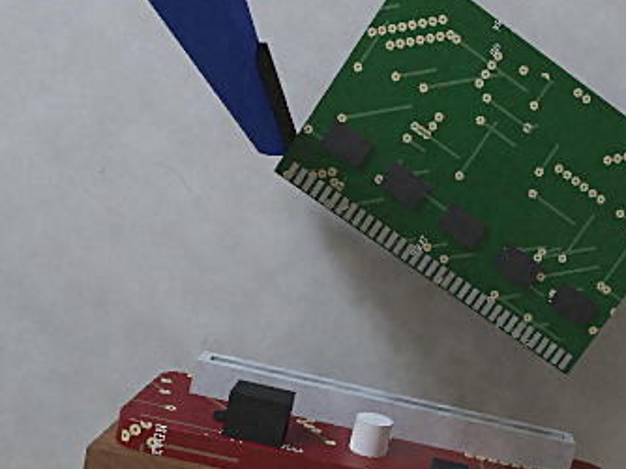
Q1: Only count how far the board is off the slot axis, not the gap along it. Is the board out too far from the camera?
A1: Yes
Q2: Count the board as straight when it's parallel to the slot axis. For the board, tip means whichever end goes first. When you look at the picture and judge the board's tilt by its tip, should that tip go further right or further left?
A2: The tip should go further right.
